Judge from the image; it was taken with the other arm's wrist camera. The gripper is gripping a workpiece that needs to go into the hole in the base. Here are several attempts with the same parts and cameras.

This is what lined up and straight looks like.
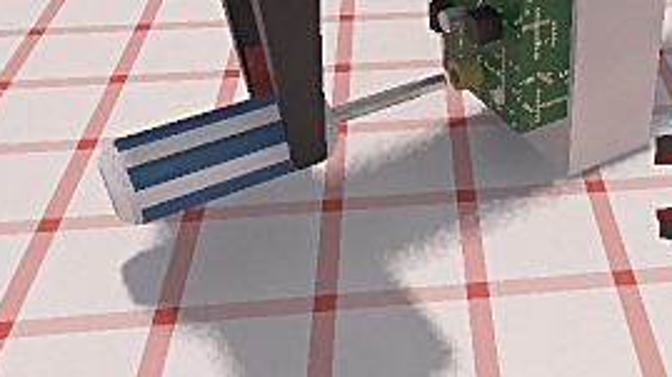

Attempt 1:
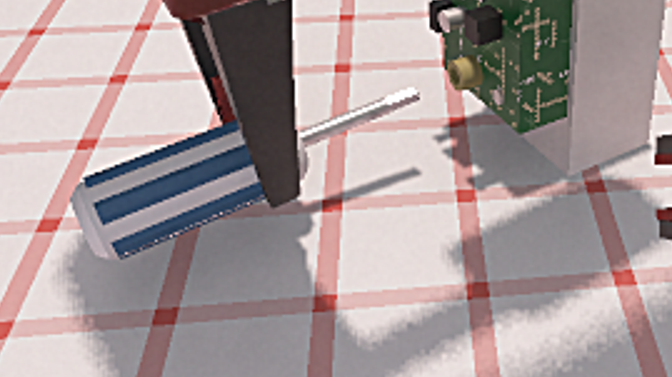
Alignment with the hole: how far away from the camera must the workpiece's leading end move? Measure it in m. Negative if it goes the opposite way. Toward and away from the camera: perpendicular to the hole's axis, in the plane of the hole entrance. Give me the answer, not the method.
-0.0039
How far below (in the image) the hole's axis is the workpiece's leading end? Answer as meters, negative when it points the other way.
0.0013
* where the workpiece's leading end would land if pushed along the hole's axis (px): x=451, y=82

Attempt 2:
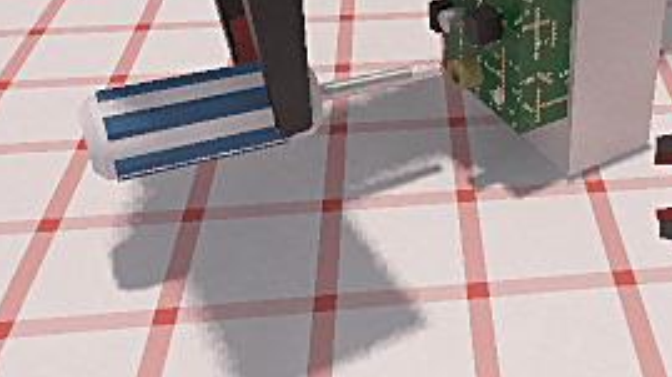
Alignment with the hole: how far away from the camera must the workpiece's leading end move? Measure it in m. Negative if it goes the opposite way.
0.0029
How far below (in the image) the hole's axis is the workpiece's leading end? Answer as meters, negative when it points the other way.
-0.0040
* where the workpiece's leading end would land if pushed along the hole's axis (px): x=454, y=63

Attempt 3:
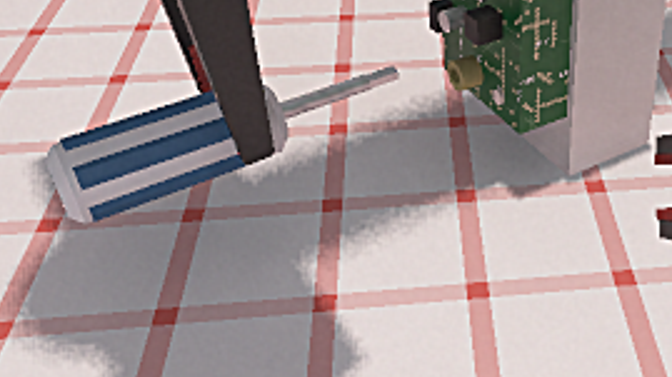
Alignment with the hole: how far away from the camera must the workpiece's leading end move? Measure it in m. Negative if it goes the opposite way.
-0.0094
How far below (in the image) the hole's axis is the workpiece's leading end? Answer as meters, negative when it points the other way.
-0.0071
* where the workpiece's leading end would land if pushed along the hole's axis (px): x=436, y=59

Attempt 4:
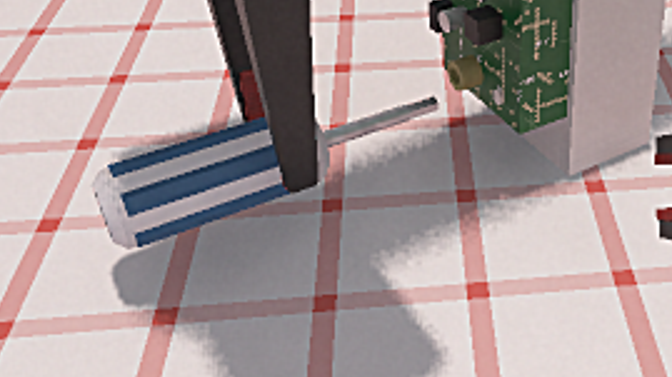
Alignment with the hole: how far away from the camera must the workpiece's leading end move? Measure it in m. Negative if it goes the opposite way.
-0.0051
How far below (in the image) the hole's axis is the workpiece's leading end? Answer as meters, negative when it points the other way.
0.0060
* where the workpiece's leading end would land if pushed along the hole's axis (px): x=454, y=96

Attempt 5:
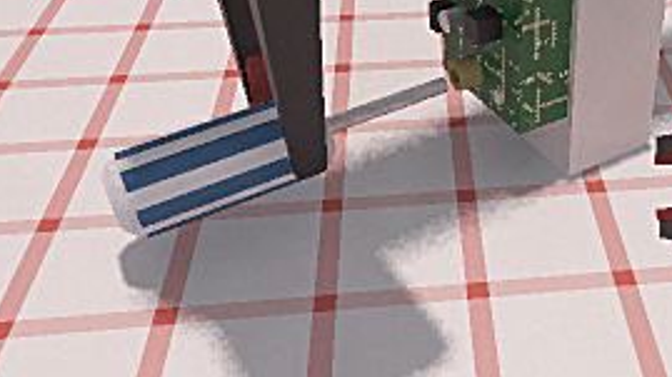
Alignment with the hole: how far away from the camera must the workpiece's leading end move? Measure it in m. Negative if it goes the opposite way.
0.0011
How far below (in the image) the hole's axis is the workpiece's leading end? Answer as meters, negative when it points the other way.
0.0013
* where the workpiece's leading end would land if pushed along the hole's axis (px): x=457, y=80

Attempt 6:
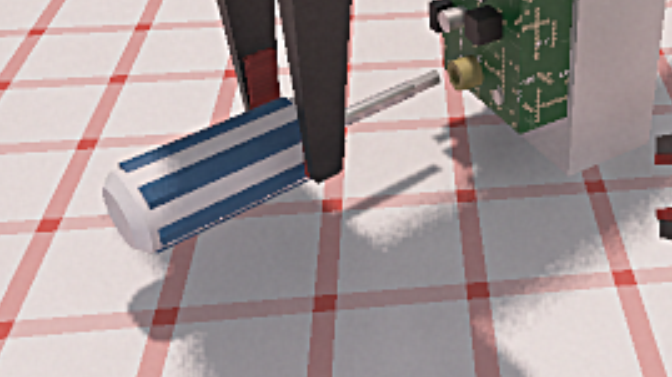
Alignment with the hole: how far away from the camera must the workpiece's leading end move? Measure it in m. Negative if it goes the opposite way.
0.0003
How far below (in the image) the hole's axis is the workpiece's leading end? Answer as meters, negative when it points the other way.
-0.0017
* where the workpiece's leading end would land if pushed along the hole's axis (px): x=453, y=71

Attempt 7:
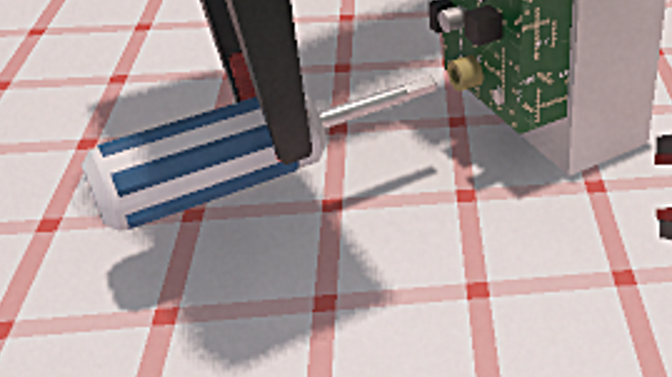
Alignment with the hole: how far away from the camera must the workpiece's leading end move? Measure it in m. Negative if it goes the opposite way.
-0.0001
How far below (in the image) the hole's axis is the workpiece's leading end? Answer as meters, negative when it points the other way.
-0.0001
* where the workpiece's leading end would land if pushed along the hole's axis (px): x=454, y=76
